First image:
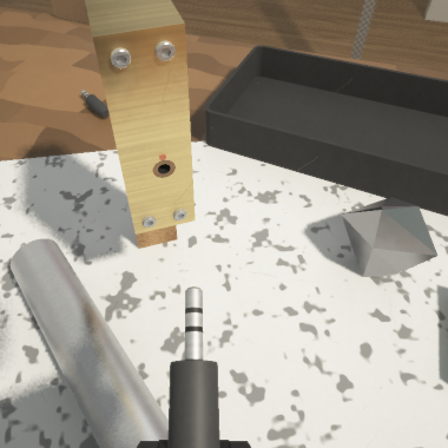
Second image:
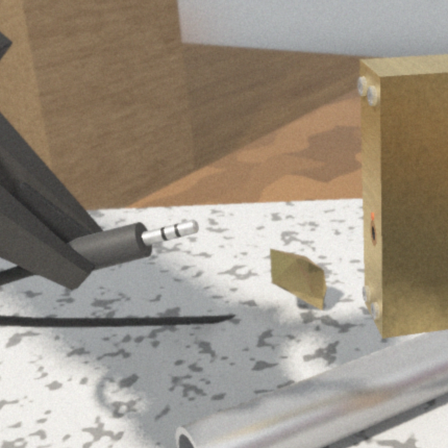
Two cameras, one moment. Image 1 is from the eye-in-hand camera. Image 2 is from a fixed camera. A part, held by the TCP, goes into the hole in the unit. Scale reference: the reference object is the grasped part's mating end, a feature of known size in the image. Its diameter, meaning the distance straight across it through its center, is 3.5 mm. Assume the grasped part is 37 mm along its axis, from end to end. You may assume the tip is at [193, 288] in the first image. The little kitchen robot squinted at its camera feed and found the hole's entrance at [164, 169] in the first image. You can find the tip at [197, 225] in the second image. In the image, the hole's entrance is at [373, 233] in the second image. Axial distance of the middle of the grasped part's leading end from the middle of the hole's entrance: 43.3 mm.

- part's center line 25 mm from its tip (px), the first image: [193, 432]
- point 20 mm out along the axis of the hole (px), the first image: [180, 219]
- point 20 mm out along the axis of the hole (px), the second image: [295, 241]
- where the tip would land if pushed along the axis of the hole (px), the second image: [370, 208]
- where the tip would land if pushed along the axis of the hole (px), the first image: [153, 155]

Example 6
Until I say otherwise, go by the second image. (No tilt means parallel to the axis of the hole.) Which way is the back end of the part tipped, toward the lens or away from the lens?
Away from the lens

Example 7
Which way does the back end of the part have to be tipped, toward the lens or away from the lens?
Toward the lens

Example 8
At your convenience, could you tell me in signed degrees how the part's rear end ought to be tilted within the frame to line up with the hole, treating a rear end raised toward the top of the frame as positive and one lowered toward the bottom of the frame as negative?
+8.1°

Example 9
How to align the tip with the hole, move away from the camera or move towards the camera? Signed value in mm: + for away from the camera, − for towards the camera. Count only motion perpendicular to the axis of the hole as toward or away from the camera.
0

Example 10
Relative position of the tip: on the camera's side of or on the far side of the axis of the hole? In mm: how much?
0 mm
